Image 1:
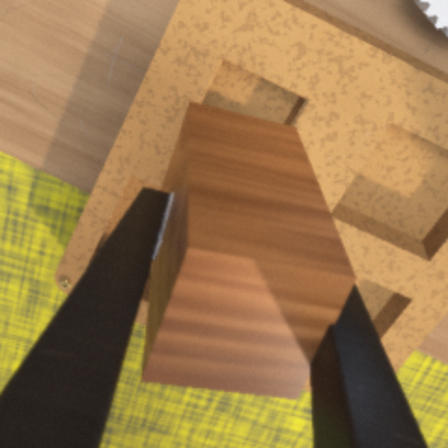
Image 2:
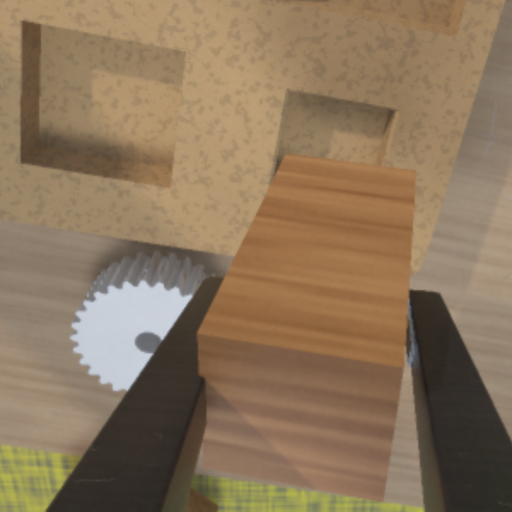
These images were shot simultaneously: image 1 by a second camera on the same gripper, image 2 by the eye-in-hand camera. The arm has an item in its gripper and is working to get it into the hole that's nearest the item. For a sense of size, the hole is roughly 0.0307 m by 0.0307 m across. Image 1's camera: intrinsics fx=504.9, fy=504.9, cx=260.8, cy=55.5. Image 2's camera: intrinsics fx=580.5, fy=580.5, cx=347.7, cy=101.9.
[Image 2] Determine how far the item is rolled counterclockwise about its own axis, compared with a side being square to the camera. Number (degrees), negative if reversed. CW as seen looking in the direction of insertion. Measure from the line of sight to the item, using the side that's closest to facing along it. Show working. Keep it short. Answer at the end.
Across its leading end, its midline runs from (284, 207) to (408, 225)
Square to the camera, that would run from (285, 200) to (407, 232)
So it's rolled about 7° counterclockwise
Answer: 7

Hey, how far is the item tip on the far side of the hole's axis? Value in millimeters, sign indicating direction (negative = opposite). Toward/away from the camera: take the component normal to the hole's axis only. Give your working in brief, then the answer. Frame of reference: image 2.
Image 2: leading end at (346, 216), hole at (332, 150)
Image 1: leading end at (227, 161), hole at (245, 117)
Let g be the gap along the axis, d the offset away from image 2's camera, and s the offset to the right in image 2
s ≈ 3.1 mm
In image 2 it looks 15.9 mm out along the axis: 0.44 g + 0.9 d - 0.02 s = 15.9
In image 1 it looks 12.9 mm out along the axis: 0.46 g - 0.88 d - 0.08 s = 12.9
Solving: g = 32.3 mm, d = 1.9 mm
Answer: 1.9

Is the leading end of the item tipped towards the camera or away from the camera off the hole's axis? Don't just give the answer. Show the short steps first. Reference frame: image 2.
If it were straight, the item would be seen about 33° from end-on
It's seen about 36° from end-on
Its rear end leans 36 - 33 = 3° away from the camera, so its leading end points towards the camera
Answer: towards

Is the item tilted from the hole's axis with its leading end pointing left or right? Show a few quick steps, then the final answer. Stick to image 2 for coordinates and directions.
Leading end at (346, 216)
50 mm back along its center line: (302, 393)
If it were straight, that would be at (353, 387)
The difference has a component of 51.7 px left
At about 6.19 px/mm, that's 51.7 / 6.19 = 8.4 mm
Its rear end leans asin(8.4 / 50) = 10° that way, so its leading end points right
Answer: right

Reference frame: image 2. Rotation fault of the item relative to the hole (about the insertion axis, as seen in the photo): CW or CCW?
CCW

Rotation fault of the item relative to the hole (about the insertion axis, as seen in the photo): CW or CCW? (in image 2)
CCW

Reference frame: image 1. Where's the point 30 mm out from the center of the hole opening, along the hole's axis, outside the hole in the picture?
(237, 165)

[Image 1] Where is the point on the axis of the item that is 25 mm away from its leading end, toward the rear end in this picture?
(234, 220)

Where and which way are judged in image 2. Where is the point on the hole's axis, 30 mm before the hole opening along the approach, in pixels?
(332, 205)

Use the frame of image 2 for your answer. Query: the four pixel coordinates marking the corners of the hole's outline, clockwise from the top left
(289, 92), (396, 112), (372, 204), (271, 187)

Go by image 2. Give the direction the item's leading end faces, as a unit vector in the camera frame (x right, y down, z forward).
[0.14, -0.40, 0.91]

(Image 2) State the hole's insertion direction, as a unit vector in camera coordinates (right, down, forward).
[-0.03, -0.37, 0.93]

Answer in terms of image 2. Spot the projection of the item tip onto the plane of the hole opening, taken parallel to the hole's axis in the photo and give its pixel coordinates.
(343, 155)

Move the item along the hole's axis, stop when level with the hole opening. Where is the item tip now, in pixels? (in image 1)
(237, 110)

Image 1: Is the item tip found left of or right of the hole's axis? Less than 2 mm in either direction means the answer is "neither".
left

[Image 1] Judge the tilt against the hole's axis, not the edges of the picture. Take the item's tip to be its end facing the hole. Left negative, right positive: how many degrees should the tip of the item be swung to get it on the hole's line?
10°

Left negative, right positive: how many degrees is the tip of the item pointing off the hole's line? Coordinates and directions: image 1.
-10°
